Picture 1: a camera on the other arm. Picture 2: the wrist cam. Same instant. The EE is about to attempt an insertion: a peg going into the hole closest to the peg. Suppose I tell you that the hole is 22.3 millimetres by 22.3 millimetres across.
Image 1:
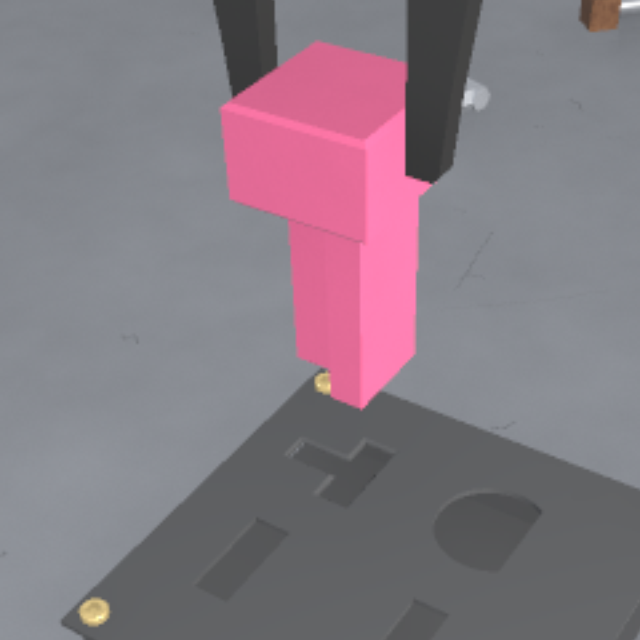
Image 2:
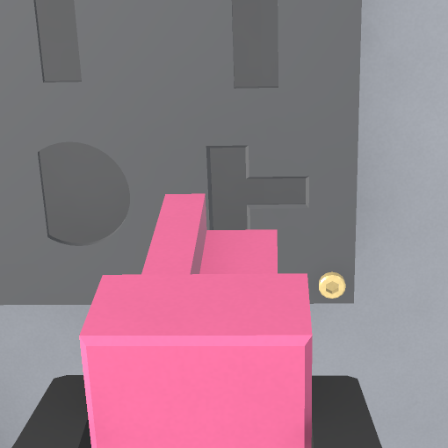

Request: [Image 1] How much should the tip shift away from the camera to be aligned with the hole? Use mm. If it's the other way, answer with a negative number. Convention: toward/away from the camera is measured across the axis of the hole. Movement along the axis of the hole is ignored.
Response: 5.9
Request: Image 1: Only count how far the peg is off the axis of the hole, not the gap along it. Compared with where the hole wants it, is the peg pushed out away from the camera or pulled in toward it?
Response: Pulled in
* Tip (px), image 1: (346, 369)
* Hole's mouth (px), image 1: (332, 461)
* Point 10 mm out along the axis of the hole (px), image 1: (330, 430)
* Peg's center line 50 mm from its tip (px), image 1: (340, 154)
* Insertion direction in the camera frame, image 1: [0.04, 0.66, 0.75]
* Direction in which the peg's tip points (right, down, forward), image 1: [0.04, 0.66, 0.75]
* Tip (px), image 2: (223, 241)
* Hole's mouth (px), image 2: (258, 193)
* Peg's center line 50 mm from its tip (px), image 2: (205, 383)
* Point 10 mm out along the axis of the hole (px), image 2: (257, 209)
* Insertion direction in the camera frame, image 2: [0.05, -0.38, 0.92]
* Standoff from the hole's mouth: 32.6 mm
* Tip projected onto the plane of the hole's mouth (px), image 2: (230, 183)
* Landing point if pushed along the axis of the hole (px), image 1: (348, 477)
